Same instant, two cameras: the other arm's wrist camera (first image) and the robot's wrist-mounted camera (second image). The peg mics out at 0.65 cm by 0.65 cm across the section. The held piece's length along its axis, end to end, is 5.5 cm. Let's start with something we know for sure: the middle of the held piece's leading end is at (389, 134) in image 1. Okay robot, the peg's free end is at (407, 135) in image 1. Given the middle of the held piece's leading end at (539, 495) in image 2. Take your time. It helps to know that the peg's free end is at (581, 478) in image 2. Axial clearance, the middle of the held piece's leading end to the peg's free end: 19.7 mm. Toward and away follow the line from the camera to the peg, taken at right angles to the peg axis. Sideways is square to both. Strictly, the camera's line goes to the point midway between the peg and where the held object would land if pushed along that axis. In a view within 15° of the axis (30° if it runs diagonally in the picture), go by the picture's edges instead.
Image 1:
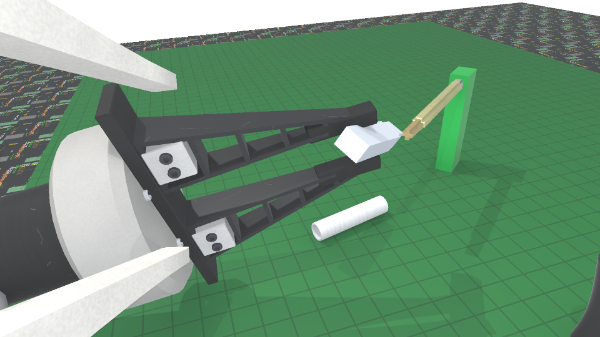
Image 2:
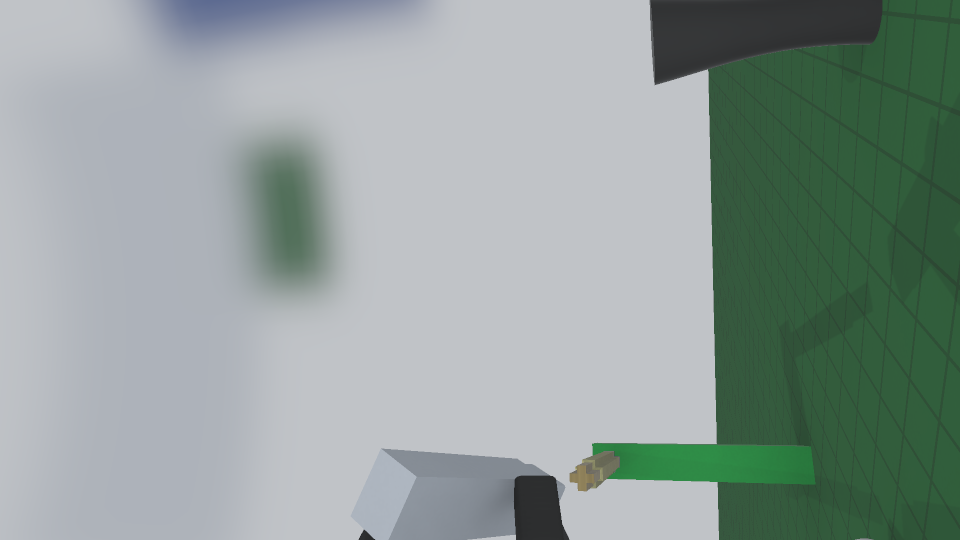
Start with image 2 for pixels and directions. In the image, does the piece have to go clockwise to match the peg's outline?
No.

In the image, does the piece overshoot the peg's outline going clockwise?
Yes.

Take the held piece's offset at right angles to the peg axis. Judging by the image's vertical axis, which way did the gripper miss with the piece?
Down

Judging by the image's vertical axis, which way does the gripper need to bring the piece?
Up

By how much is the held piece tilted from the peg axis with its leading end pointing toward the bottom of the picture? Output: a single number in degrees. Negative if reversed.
4

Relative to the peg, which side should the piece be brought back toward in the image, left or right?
Right

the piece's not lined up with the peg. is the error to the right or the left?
to the left

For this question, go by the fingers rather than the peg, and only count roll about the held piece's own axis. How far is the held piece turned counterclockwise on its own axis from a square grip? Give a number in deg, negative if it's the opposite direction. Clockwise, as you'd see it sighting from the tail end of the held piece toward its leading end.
-30

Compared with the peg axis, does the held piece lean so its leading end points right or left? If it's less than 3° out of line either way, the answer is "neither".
Right

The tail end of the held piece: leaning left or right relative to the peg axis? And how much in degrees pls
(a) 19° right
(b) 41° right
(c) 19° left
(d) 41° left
c
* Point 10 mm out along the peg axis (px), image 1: (400, 141)
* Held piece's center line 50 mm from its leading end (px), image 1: (355, 143)
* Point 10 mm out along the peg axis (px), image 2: (577, 481)
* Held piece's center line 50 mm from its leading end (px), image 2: (400, 496)
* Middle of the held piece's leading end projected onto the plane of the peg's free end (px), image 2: (552, 488)
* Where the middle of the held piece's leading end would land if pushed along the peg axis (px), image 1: (404, 121)
